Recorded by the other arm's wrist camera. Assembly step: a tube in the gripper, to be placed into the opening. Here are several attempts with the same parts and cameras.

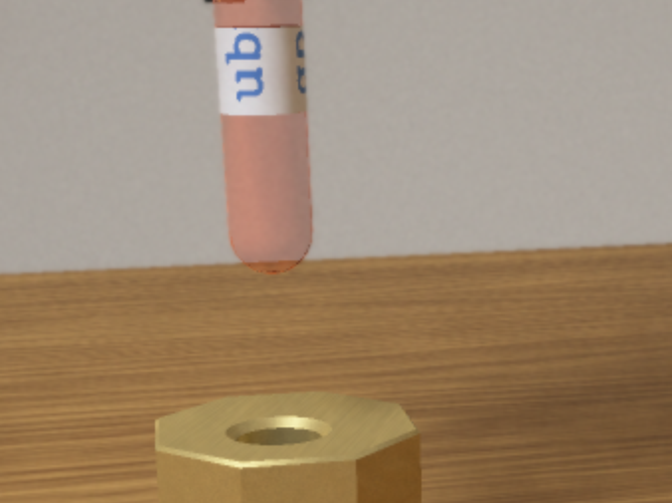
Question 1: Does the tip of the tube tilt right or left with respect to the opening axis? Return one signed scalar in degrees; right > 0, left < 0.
1

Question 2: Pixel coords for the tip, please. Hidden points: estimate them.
(273,272)

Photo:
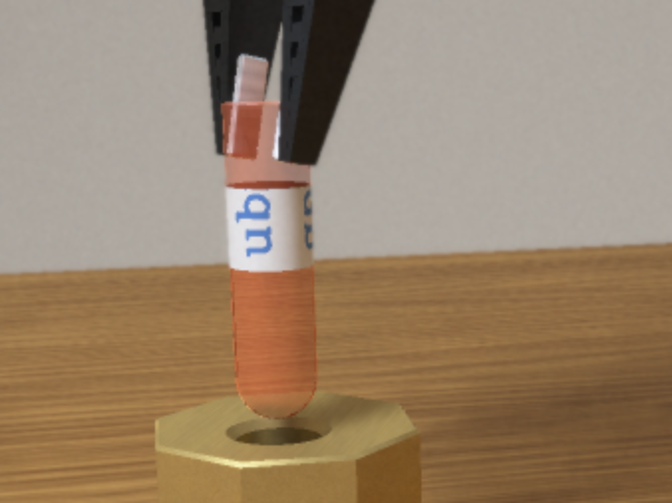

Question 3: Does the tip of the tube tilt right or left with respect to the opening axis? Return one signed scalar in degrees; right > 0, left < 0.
0

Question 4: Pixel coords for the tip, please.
(278,417)

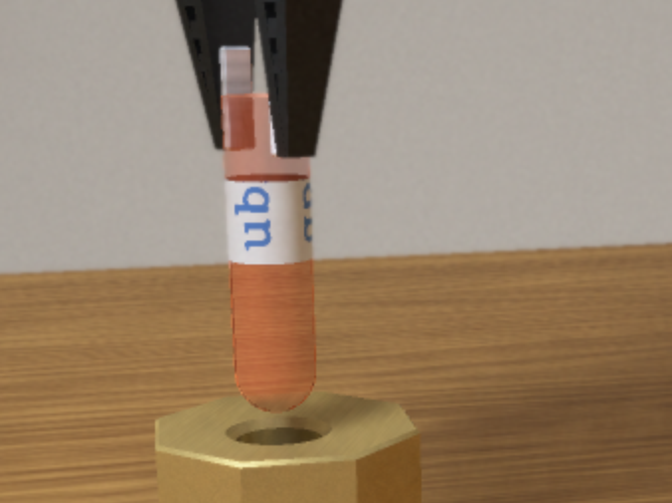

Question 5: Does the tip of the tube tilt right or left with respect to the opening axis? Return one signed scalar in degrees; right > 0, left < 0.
0

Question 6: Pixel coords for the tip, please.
(277,410)

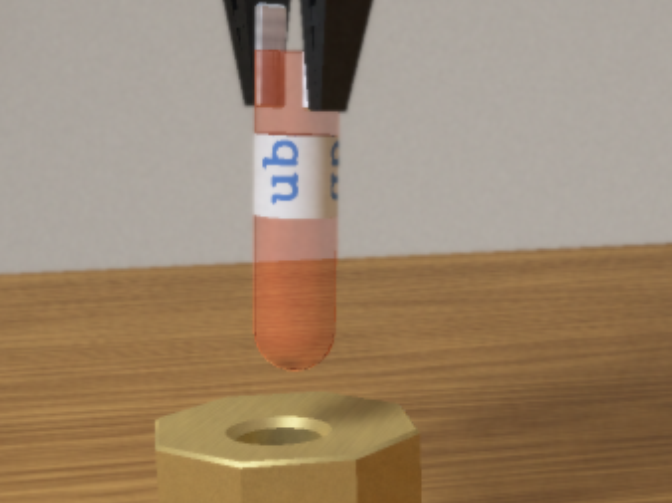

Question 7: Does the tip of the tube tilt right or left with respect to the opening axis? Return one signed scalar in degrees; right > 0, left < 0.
-3

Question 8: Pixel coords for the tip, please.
(294,369)
